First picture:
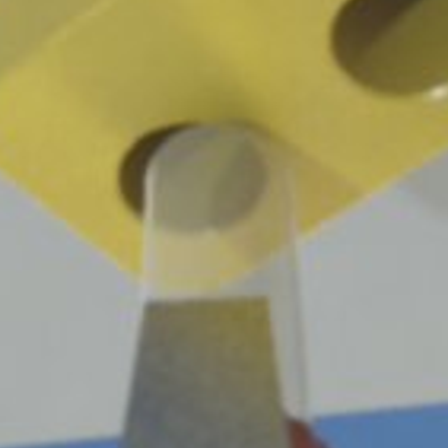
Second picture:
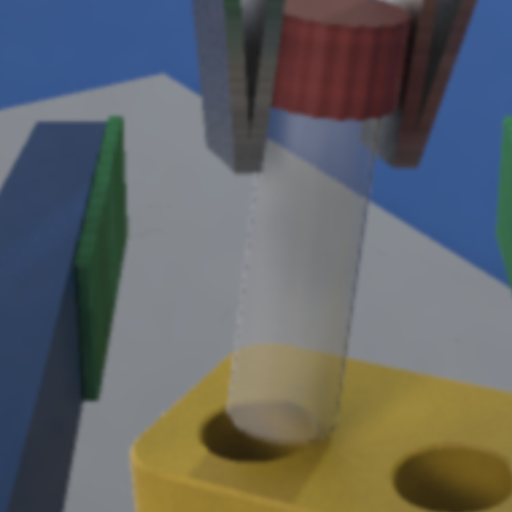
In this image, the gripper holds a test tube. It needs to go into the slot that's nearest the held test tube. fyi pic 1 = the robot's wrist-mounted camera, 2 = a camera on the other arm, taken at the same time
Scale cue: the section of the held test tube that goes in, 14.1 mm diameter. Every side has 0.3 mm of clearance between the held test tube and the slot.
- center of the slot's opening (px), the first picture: (191, 181)
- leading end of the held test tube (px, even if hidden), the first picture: (219, 178)
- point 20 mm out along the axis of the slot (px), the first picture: (189, 334)
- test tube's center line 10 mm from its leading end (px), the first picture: (220, 237)
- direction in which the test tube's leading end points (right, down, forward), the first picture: [-0.01, -0.44, 0.90]
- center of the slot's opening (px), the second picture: (257, 429)
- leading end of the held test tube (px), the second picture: (281, 420)
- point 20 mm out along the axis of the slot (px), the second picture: (247, 290)
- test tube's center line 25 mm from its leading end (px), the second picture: (305, 238)
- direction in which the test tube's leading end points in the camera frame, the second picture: [-0.11, 0.94, 0.32]
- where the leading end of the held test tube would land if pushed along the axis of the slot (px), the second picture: (282, 435)
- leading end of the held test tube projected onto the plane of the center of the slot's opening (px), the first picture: (218, 163)
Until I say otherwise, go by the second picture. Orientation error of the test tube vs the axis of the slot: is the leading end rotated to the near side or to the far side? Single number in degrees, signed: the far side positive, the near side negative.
-3
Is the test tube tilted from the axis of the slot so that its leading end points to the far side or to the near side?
near side
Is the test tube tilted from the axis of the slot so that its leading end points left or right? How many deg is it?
left, 10°
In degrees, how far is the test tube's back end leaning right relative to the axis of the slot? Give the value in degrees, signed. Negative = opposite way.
10
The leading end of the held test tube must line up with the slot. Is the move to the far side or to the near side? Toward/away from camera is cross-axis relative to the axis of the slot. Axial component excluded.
far side
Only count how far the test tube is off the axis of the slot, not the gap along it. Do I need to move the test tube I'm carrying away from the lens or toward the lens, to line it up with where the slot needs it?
I need to move it away from the lens.
